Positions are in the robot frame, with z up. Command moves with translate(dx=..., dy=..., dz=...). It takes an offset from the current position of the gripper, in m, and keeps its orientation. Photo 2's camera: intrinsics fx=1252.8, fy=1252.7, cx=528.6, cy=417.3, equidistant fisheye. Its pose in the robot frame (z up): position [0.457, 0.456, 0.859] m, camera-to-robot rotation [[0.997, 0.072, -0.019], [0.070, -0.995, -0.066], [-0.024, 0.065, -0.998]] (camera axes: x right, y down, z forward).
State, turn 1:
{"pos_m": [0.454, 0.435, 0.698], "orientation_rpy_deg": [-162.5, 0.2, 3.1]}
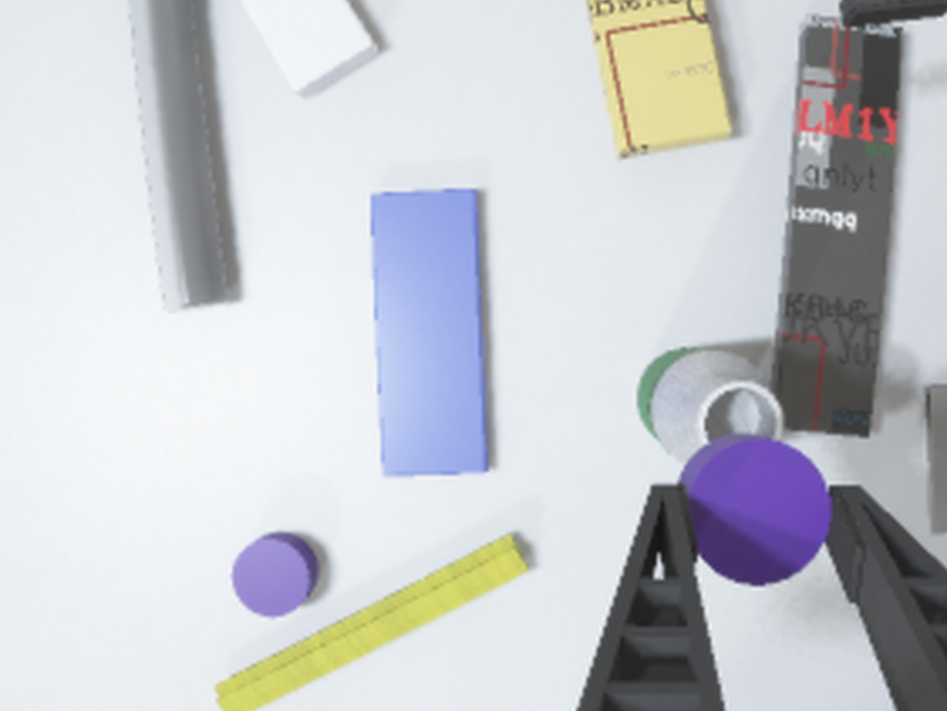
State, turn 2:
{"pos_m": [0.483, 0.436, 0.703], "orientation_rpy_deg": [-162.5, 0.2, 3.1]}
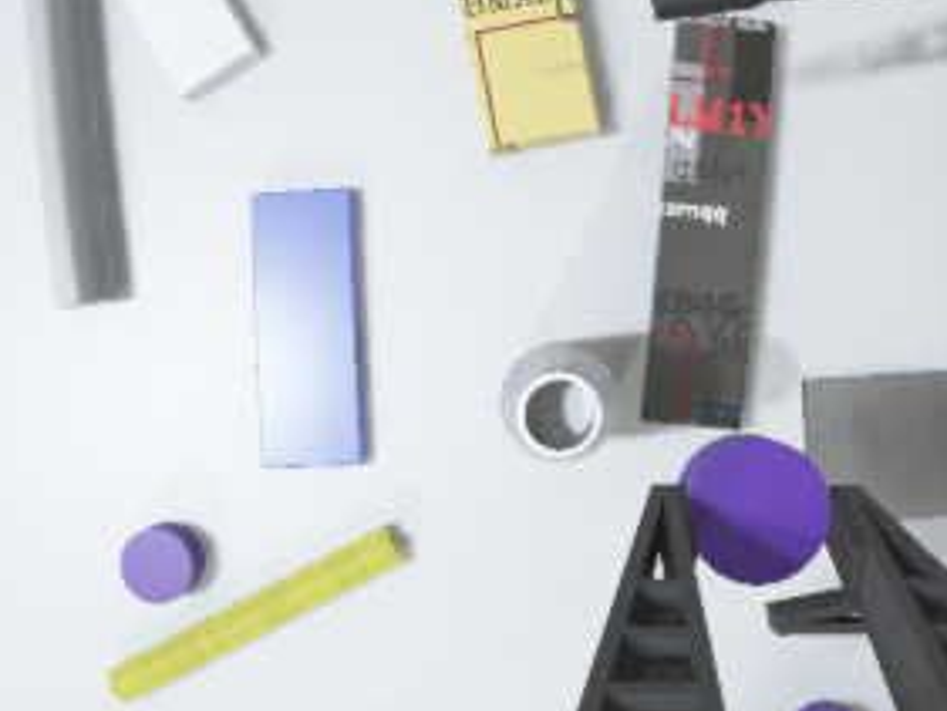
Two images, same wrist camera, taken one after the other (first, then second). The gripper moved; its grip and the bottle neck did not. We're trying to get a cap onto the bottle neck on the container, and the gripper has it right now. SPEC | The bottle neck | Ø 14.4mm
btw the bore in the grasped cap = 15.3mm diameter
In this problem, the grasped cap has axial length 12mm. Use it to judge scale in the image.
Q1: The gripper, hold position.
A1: translate(dx=0.000, dy=0.000, dz=0.000)

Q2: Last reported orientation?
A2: [-162.5, 0.2, 3.1]
